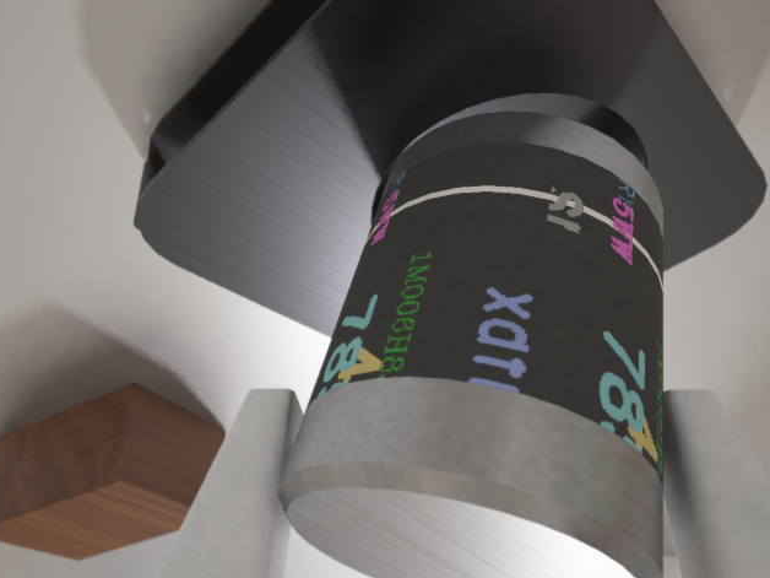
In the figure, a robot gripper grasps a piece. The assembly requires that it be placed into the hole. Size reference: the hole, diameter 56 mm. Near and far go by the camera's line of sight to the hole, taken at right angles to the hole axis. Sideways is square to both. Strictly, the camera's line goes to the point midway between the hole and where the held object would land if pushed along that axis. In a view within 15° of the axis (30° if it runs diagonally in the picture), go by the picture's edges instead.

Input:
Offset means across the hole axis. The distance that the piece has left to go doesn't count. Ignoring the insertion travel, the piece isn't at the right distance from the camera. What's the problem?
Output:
It's too close to the camera.
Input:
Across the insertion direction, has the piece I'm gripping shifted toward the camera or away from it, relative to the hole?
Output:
It has shifted toward the camera.
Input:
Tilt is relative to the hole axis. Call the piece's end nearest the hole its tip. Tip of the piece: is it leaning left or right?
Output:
Right.
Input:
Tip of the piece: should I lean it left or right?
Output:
Left.
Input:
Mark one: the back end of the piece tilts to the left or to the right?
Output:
left
